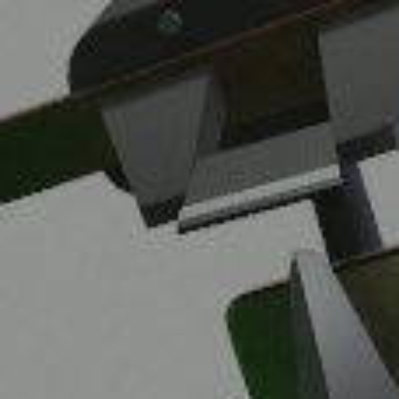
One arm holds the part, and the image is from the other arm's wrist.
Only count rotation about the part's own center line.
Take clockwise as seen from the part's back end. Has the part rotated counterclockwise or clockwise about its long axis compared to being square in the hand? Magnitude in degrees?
2 degrees counterclockwise
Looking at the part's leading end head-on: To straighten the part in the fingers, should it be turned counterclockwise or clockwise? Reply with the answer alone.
Counterclockwise
